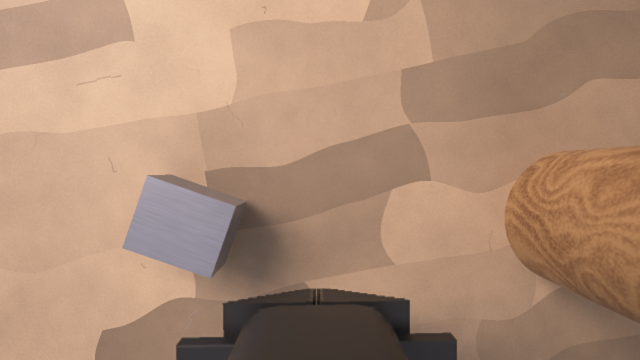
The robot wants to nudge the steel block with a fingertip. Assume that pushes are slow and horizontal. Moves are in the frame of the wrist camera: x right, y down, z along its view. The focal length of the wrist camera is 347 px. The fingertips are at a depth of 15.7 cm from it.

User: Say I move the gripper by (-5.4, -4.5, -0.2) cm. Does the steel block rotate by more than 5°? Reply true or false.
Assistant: true

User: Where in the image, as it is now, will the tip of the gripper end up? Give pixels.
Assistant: (195, 199)
